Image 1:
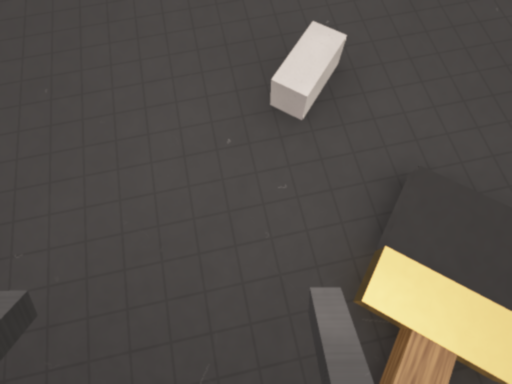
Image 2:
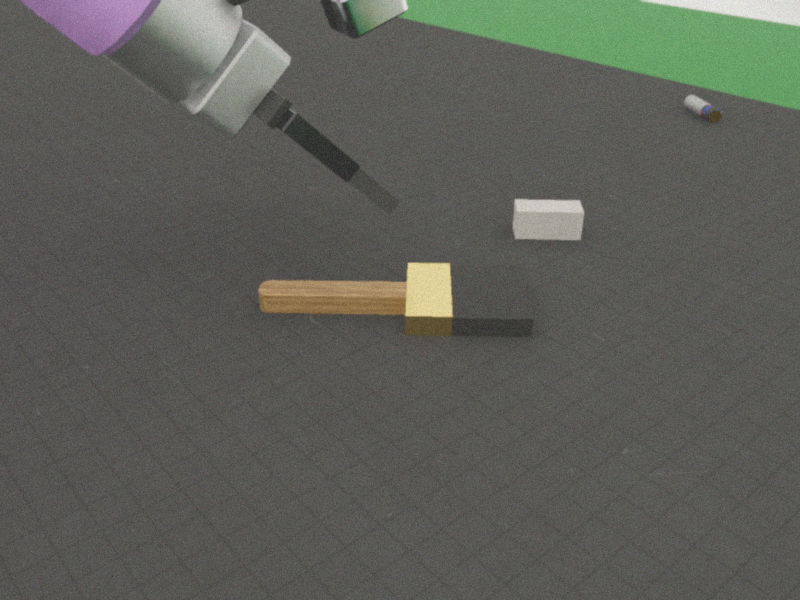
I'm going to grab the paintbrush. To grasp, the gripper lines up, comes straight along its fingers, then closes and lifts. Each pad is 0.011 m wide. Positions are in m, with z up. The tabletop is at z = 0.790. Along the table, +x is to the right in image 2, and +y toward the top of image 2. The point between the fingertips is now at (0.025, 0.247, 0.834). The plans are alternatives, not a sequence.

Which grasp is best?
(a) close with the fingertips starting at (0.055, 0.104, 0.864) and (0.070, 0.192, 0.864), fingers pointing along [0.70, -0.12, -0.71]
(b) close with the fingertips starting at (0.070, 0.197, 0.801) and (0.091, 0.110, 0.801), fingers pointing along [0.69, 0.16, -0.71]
(b)

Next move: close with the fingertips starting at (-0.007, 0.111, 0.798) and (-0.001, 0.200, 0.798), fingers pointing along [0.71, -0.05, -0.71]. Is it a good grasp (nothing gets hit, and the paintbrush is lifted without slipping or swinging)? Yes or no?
Yes

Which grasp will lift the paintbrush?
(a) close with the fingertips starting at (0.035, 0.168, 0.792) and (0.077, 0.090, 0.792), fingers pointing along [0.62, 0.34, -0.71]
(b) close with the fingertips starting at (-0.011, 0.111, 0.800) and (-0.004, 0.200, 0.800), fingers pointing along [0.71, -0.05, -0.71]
(b)

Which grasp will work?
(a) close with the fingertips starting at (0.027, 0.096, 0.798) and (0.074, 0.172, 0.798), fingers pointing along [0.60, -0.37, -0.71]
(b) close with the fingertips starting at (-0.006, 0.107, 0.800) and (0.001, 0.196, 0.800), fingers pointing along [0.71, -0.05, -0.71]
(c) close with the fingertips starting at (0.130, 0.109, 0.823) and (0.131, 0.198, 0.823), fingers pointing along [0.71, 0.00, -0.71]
(b)
